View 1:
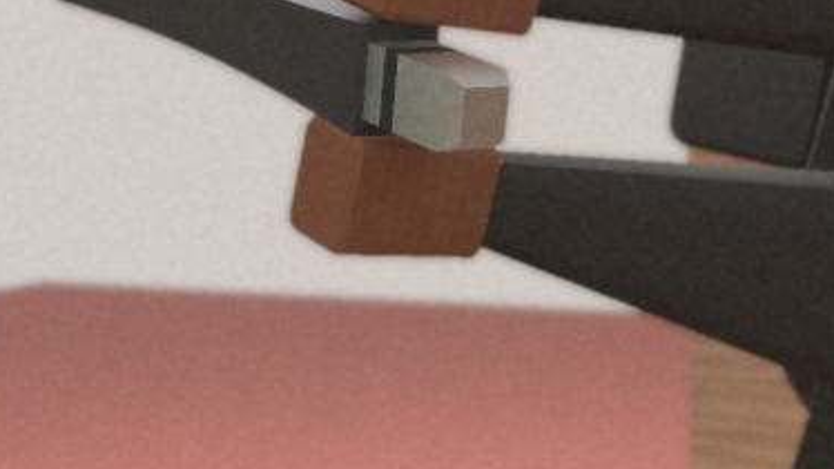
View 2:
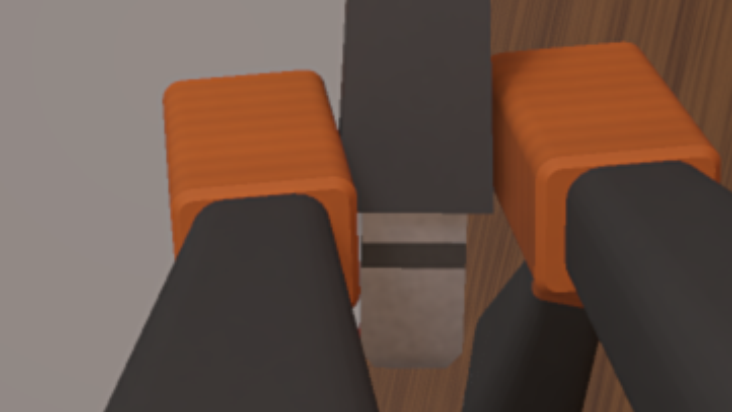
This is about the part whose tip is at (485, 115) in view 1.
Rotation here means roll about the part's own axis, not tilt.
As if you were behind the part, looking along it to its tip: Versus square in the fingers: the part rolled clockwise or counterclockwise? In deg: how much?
clockwise, 7°

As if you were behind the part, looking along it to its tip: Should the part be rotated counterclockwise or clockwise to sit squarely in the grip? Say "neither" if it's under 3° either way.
counterclockwise

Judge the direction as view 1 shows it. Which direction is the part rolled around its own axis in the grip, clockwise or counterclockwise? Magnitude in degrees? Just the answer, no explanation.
counterclockwise, 7°

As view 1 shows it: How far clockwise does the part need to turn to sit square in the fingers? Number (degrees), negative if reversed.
7

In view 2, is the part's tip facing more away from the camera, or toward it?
away
